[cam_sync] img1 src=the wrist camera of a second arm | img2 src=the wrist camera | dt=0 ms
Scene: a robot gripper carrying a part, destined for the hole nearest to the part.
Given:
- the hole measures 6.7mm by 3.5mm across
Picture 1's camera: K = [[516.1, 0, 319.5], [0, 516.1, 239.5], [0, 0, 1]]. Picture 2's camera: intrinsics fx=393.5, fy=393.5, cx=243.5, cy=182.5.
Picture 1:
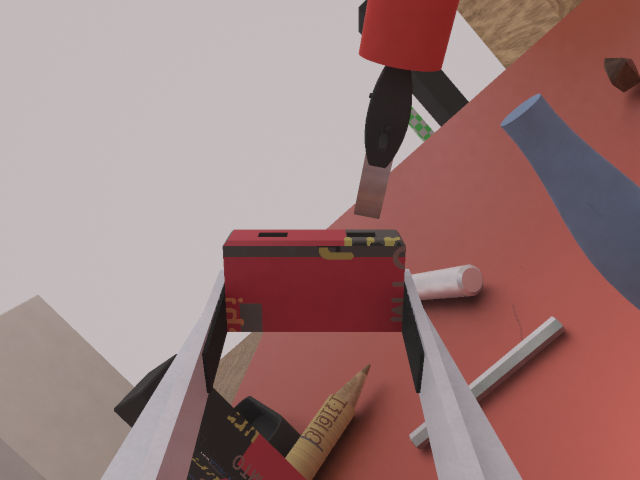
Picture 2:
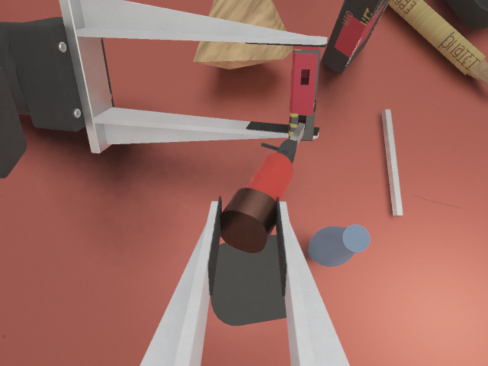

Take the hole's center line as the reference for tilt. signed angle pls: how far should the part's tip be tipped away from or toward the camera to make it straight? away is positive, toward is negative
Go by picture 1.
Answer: -16°
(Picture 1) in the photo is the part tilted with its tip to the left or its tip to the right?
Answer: left
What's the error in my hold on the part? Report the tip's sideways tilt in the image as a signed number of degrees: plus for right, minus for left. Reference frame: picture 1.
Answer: -9°
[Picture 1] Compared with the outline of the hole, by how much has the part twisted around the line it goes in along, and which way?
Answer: Clockwise, 8°.
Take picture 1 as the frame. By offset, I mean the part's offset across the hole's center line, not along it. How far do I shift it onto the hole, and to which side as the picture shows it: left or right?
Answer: 1.1 mm to the left
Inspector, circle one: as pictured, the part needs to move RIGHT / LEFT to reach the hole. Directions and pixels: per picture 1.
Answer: Left
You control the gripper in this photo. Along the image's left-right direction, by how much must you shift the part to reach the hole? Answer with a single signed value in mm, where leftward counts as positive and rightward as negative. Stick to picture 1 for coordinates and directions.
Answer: +1.1 mm
